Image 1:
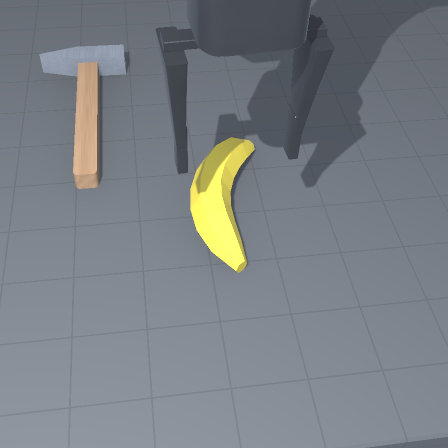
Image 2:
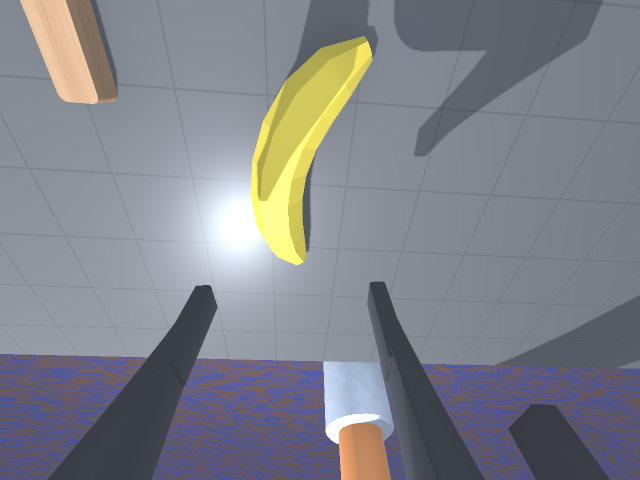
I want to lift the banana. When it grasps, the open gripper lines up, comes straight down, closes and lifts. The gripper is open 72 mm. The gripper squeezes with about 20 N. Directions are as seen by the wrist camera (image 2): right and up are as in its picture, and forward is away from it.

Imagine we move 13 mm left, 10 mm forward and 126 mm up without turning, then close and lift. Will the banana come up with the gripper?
No
